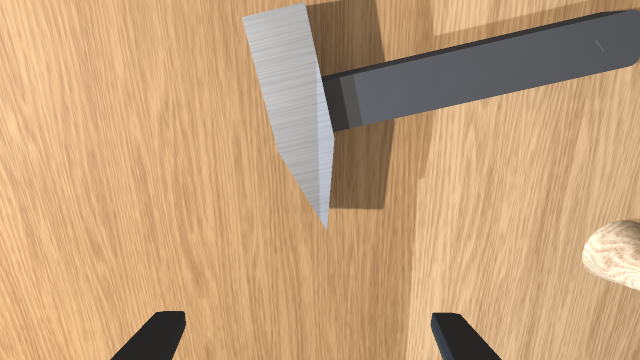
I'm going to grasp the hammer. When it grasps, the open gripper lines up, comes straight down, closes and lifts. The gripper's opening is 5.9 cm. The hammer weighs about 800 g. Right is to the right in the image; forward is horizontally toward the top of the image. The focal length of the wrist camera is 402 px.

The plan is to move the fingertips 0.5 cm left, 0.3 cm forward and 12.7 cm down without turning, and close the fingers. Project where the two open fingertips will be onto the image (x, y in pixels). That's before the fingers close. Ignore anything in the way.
[246, 152] and [357, 153]

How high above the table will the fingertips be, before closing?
3.5 cm

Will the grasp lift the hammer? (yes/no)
no
